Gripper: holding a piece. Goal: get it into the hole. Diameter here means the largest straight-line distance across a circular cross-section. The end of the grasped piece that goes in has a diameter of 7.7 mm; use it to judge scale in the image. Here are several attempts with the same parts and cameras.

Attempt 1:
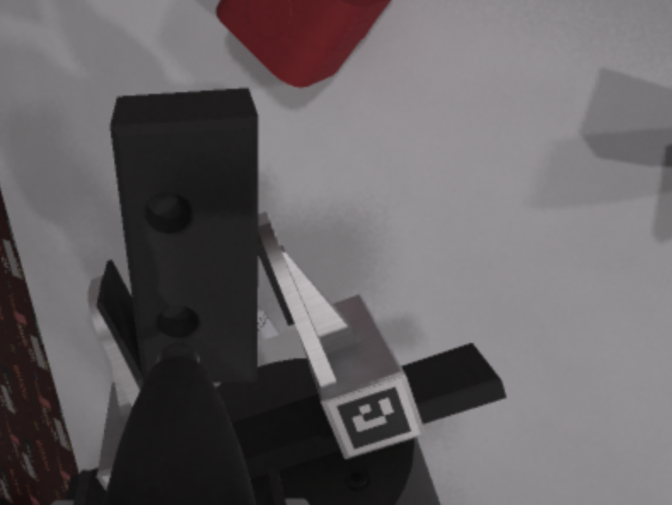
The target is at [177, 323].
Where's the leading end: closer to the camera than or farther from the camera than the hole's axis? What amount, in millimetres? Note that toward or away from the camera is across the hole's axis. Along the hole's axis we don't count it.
0.0 mm
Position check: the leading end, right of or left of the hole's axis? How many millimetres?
0.0 mm
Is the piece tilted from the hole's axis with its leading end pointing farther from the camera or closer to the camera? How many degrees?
0°
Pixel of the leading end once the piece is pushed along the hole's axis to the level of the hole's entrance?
[177, 323]
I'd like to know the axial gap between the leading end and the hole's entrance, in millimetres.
9.1

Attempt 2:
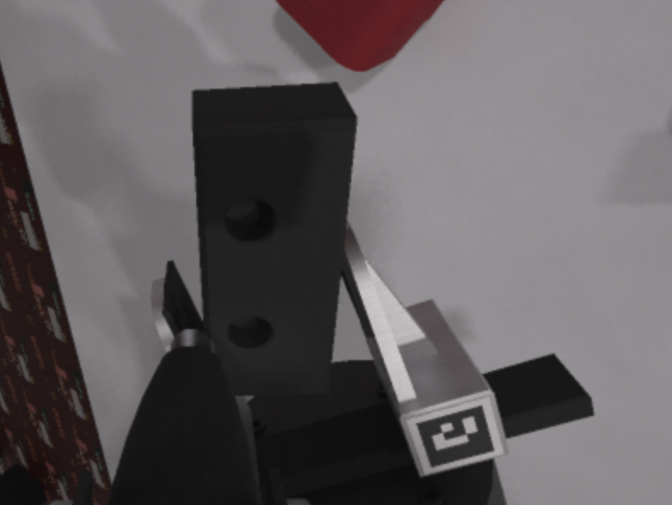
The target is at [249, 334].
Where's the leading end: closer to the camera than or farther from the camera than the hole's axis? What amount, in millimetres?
1.3 mm closer
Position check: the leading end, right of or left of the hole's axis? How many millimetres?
10.3 mm left
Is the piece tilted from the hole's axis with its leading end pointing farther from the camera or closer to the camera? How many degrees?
3° closer
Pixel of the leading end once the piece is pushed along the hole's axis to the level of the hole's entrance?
[192, 331]
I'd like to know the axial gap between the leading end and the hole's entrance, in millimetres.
2.5

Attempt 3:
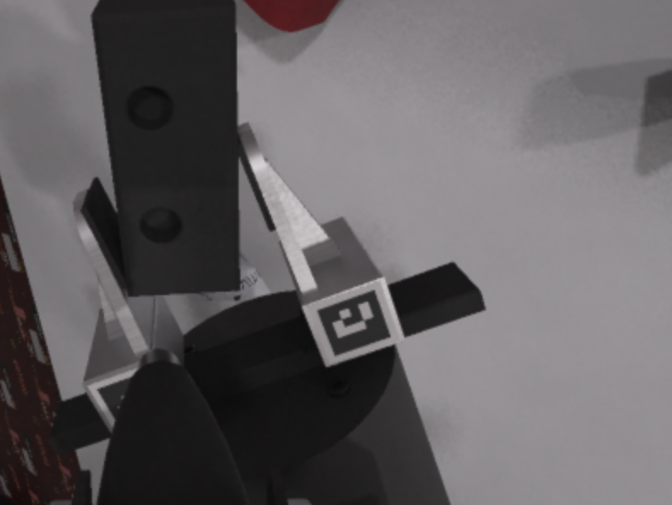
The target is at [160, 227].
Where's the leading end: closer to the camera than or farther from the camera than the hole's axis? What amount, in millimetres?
16.0 mm farther
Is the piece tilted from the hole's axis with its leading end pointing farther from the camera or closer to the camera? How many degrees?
2° farther
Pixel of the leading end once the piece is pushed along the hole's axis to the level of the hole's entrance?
[160, 292]
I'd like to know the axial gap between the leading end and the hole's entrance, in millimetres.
20.7

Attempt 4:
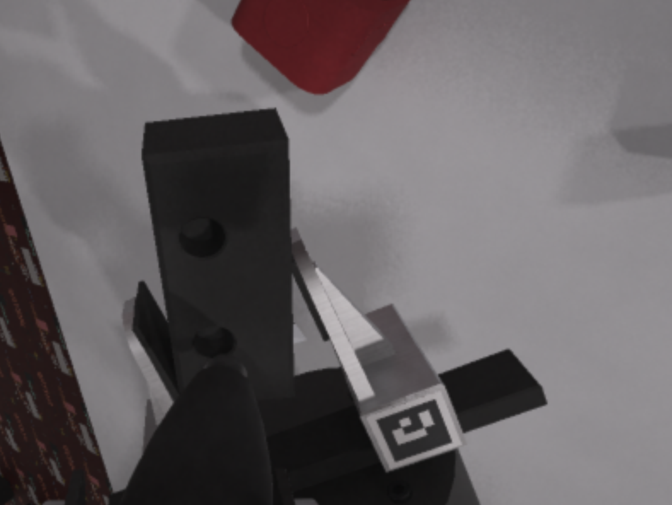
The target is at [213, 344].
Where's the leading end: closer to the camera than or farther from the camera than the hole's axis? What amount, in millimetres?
1.5 mm closer
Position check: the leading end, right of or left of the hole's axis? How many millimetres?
1.9 mm right
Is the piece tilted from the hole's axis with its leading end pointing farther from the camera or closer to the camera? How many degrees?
5° farther
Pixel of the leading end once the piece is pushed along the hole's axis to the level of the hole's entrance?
[223, 337]
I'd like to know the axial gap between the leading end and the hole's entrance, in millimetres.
8.3

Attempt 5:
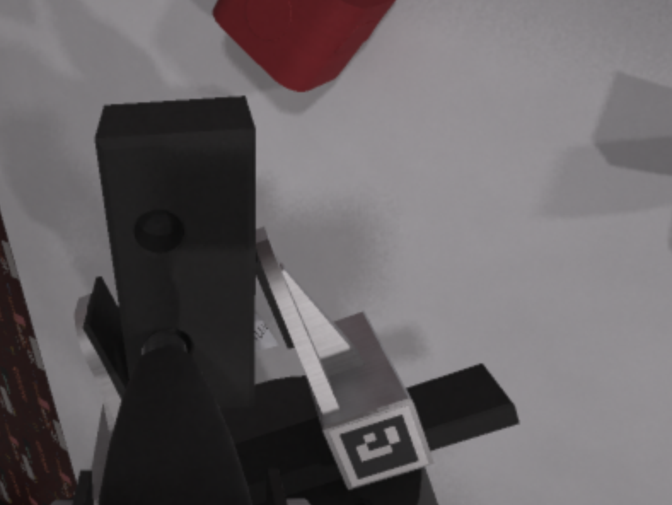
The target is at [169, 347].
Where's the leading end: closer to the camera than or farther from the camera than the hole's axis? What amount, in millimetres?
1.8 mm closer
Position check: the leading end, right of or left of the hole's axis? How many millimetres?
1.0 mm left
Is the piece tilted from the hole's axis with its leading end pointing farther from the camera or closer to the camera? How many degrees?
5° closer
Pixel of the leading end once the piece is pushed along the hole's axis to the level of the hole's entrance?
[164, 339]
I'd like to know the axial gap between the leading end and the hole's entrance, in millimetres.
1.0

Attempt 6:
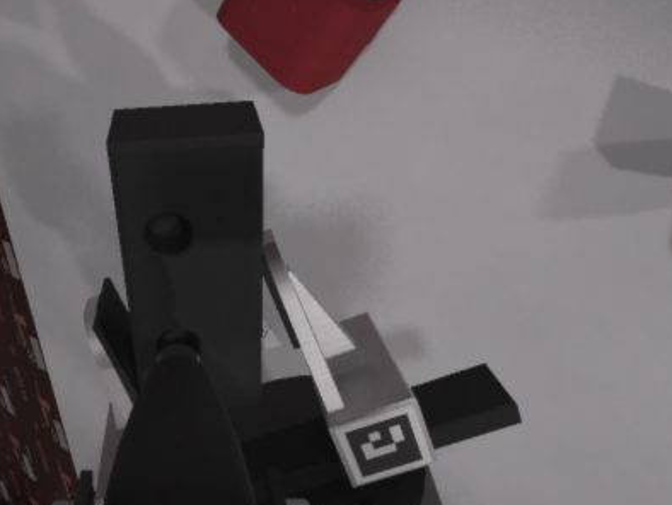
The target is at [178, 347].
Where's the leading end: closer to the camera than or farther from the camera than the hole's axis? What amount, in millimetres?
0.1 mm closer
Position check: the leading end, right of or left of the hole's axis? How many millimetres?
0.0 mm
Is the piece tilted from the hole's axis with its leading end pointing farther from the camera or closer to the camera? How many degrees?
0°
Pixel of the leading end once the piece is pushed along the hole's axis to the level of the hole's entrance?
[178, 346]
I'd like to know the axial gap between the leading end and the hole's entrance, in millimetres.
2.4

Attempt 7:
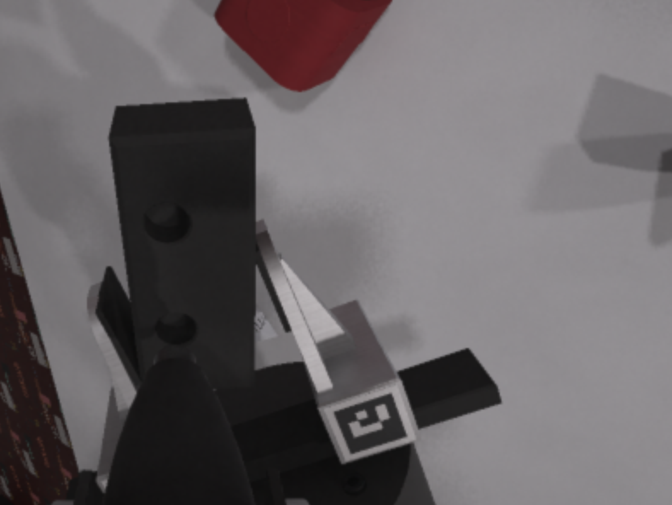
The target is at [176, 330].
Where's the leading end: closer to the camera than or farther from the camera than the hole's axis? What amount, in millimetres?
1.6 mm closer
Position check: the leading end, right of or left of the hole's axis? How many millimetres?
0.3 mm left
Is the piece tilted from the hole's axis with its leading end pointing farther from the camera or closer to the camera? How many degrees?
1° farther
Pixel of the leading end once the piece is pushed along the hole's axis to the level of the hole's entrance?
[174, 324]
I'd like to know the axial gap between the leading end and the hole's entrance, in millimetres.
9.2

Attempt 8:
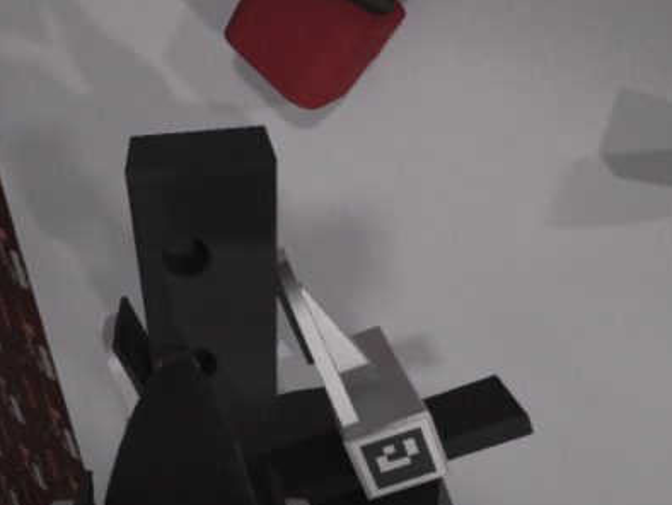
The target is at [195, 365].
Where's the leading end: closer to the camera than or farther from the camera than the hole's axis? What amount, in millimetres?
3.5 mm closer
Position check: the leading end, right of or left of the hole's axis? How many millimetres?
3.2 mm left
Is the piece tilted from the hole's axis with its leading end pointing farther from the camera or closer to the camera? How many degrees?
2° farther
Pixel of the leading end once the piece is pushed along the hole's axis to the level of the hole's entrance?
[178, 351]
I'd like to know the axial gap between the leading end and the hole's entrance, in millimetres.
3.1
